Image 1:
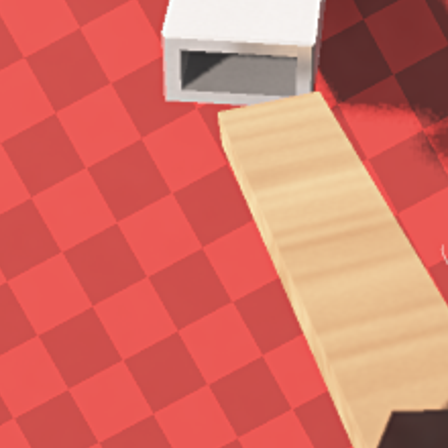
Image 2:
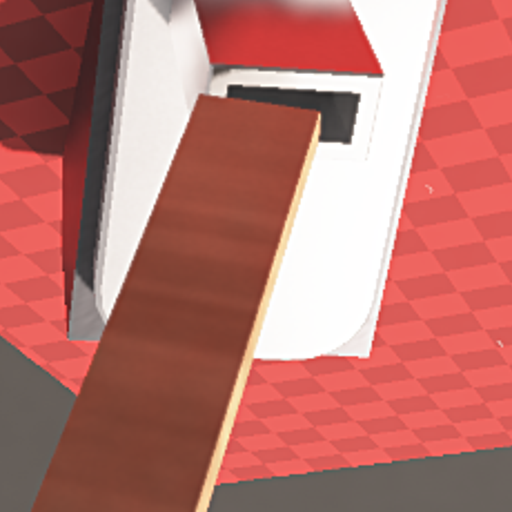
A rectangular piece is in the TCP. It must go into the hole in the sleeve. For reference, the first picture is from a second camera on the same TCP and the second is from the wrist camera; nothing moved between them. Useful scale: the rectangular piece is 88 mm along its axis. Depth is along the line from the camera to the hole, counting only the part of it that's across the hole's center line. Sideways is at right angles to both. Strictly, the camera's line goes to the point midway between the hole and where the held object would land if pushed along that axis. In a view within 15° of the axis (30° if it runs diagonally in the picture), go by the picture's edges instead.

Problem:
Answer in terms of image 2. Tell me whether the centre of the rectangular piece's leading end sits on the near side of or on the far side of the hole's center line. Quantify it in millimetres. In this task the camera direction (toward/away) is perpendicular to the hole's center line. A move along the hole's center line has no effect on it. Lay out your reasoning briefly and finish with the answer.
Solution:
Image 2: tip at [258, 119], hole at [290, 114]
Image 1: tip at [270, 118], hole at [238, 73]
Let g be the gap along the axis, d the offset away from image 2's camera, and s the offset to the right in image 2
s ≈ -3.6 mm
In image 2 it looks -0.6 mm out along the axis: 0.48 g + 0.88 d + 0.02 s = -0.6
In image 1 it looks 5.0 mm out along the axis: 0.63 g - 0.66 d + 0.42 s = 5.0
Solving: g = 6.2 mm, d = -4.0 mm
=> 4.0 mm to the near side
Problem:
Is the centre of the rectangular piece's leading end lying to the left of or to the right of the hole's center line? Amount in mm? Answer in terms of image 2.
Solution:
3.6 mm left
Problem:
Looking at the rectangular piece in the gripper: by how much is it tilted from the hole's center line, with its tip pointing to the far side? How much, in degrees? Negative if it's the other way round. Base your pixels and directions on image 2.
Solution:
-5
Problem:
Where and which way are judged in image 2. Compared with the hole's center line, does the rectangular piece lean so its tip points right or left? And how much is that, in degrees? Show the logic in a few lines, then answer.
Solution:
Tip at [258, 119]
50 mm back along its center line: [140, 453]
If it were straight, that would be at [339, 389]
The difference has a component of 214.1 px left
At about 11.44 px/mm, that's 214.1 / 11.44 = 18.7 mm
Its tail end leans asin(18.7 / 50) = 22° that way, so its tip points right
=> 22° right
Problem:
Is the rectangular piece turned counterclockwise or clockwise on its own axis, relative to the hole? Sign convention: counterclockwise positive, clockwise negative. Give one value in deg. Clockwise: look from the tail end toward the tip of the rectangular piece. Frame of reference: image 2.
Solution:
+6
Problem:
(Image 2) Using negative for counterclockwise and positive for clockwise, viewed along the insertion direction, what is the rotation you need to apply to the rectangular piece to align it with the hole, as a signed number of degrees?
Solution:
+6°
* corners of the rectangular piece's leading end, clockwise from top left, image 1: [217, 112], [319, 90], [322, 123], [222, 145]
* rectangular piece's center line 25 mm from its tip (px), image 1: [319, 212]
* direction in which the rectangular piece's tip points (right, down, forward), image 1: [-0.30, -0.38, 0.87]
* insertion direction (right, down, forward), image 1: [0.02, -0.59, 0.81]
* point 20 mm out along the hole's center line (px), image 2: [320, 201]
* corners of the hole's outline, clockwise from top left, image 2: [227, 84], [362, 92], [351, 144], [219, 136]
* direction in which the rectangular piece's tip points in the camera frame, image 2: [0.33, -0.63, 0.70]
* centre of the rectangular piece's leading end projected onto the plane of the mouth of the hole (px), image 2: [251, 95]
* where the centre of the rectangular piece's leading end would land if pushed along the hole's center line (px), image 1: [275, 88]
